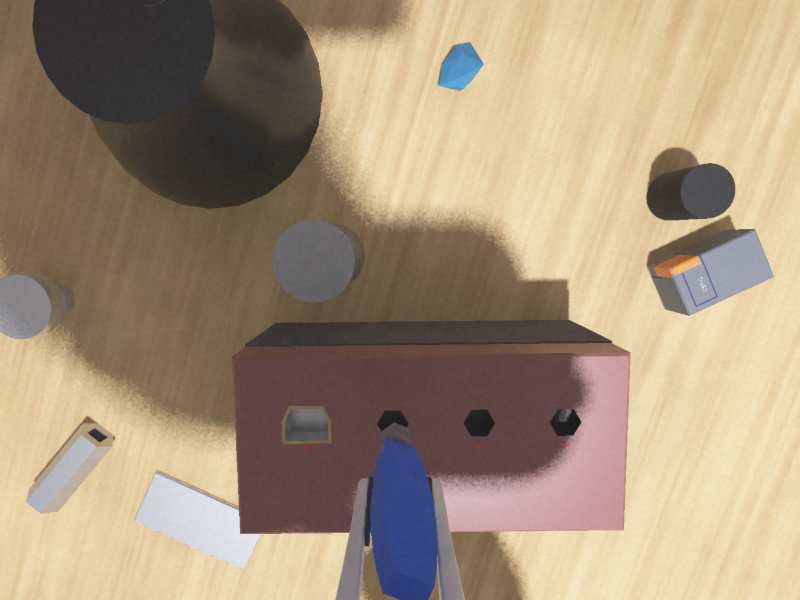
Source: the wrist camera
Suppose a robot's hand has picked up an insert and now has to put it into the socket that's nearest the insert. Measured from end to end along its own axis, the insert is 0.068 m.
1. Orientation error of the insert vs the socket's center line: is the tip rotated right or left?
Left
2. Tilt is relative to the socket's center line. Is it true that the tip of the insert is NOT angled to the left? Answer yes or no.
no
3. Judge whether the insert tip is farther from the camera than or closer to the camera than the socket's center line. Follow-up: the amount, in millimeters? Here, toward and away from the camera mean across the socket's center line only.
0.3 mm farther
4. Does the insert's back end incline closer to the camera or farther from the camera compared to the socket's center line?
Farther
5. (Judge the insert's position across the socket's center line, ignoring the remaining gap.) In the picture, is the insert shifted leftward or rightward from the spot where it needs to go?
It's shifted rightward.
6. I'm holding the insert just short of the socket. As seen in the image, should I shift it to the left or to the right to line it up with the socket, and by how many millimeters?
To the left, 1.1 mm
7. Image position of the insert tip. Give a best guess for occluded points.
(395, 436)
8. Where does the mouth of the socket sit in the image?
(392, 424)
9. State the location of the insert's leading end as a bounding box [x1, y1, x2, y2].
[382, 423, 409, 450]
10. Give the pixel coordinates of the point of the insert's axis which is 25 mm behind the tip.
(399, 476)
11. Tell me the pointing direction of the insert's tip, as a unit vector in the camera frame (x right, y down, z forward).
[-0.04, -0.16, 0.99]
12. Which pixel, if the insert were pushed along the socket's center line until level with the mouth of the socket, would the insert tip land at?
(396, 425)
